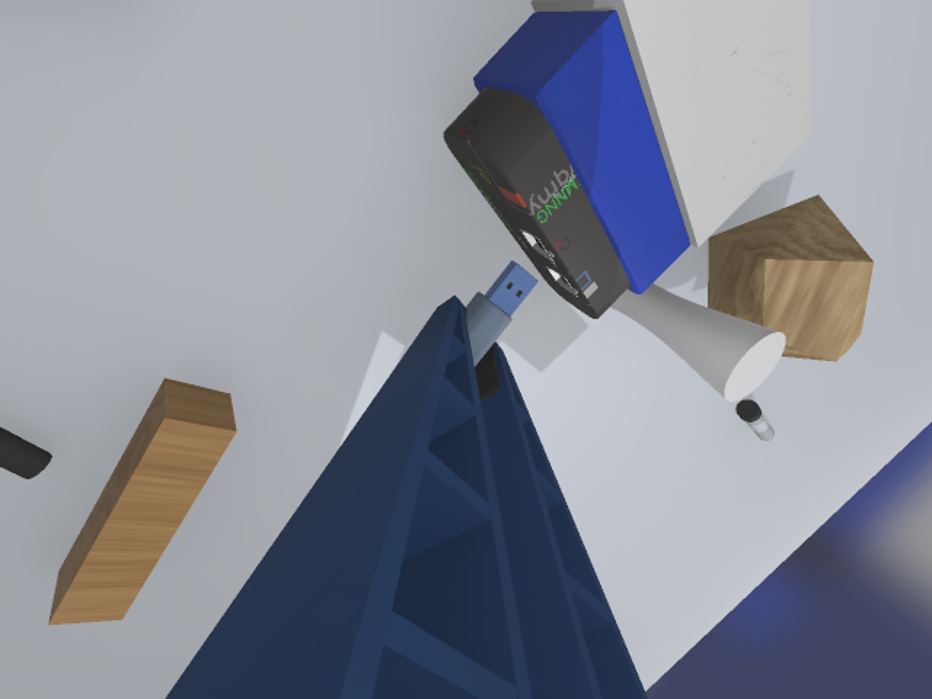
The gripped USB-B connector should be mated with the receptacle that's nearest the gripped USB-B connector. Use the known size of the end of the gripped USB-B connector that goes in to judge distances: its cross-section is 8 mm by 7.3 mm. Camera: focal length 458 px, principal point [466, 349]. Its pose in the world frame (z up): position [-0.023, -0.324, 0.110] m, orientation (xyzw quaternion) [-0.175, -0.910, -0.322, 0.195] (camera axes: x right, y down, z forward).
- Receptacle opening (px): [535, 244]
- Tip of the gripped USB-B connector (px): [523, 269]
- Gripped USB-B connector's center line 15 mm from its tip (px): [488, 313]
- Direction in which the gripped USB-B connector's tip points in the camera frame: [0.61, -0.78, -0.15]
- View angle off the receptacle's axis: 78 deg
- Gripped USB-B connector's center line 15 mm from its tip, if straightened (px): [484, 309]
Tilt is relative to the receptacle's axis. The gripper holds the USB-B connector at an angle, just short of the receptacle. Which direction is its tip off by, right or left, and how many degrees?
Left, 6 degrees
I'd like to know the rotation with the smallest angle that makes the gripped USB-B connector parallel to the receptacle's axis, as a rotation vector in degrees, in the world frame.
[0, 0, -8]
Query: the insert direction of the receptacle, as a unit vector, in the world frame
[-0.90, -0.43, 0.00]
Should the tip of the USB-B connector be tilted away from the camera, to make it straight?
Yes
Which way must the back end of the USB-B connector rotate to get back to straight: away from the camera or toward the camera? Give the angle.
Toward the camera, 5°
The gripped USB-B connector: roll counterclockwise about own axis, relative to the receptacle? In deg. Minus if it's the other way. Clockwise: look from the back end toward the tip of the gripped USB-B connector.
19
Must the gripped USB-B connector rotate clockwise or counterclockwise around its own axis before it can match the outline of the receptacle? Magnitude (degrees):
19 deg clockwise
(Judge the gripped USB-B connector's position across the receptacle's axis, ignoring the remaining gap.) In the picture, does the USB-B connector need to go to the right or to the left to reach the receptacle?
It needs to go to the left.
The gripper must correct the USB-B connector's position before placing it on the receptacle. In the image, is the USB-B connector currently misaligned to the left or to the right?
To the right
